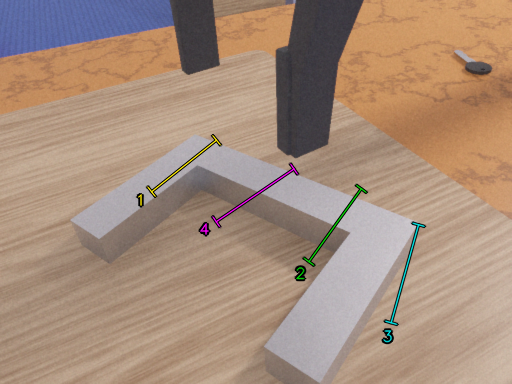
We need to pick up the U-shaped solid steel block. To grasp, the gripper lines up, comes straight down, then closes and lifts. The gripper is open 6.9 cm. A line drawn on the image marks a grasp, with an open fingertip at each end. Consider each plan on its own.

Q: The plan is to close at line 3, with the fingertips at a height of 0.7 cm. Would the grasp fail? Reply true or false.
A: true

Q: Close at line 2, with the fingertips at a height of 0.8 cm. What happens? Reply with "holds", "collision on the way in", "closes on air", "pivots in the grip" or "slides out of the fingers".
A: pivots in the grip
